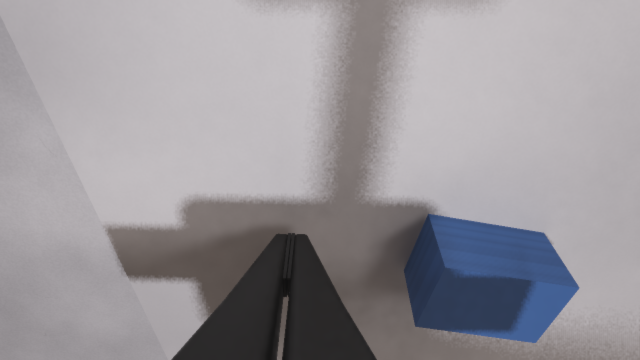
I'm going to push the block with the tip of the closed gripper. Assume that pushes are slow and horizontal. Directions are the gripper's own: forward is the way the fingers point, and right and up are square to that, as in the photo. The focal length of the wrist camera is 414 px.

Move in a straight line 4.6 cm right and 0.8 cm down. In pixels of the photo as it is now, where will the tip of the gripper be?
(428, 262)

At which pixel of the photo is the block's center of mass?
(481, 278)

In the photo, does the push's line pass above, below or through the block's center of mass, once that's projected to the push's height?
Through it

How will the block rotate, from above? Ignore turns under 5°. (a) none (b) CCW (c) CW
a

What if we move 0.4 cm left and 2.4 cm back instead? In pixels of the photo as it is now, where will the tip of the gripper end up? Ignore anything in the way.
(271, 298)
